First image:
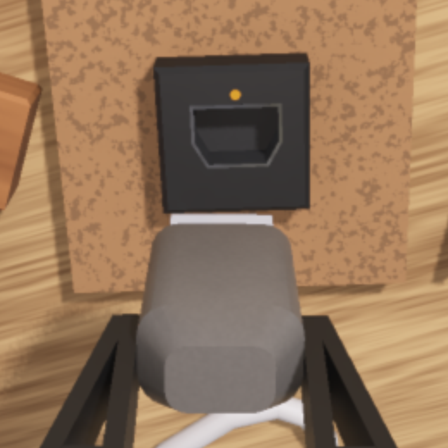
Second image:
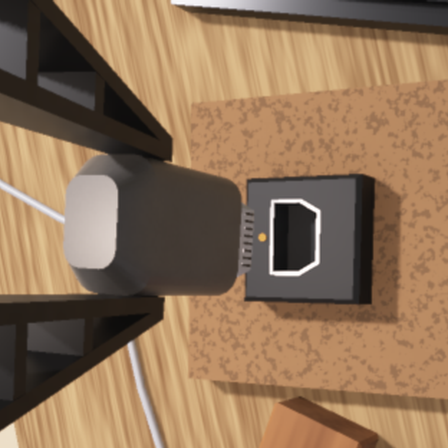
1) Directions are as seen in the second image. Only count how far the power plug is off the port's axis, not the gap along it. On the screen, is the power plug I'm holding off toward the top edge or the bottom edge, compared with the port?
bottom
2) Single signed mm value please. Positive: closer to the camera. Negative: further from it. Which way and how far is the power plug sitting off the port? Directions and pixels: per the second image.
5.7
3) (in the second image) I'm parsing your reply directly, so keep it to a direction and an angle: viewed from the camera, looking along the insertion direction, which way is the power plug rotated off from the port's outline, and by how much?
clockwise 3°
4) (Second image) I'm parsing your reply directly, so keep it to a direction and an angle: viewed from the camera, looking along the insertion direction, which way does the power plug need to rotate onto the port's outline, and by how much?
counterclockwise 3°
